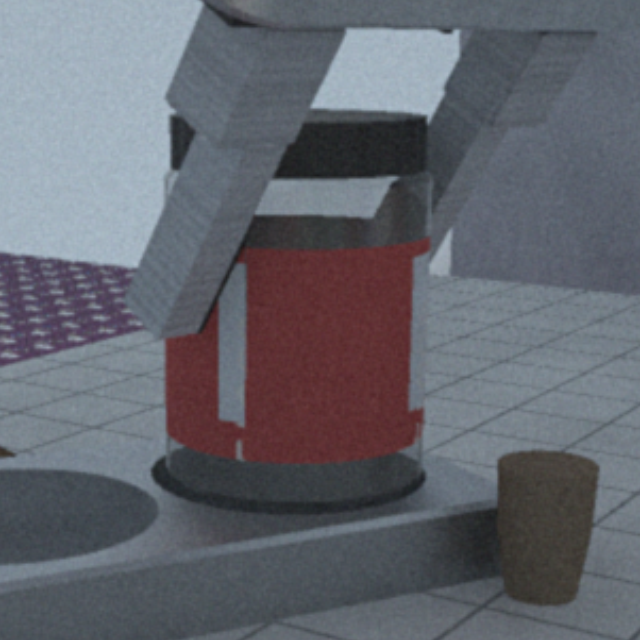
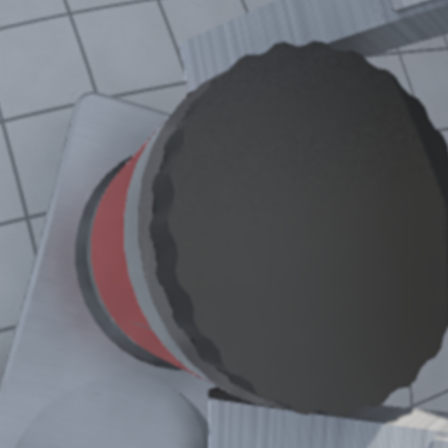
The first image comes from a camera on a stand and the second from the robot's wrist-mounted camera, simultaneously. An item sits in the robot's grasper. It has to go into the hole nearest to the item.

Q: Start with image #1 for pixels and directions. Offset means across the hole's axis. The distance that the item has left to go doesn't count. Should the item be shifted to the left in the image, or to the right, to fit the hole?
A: It should be shifted to the left.
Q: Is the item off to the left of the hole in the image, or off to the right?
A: It's off to the right.
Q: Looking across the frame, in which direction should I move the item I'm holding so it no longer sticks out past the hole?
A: To the left.
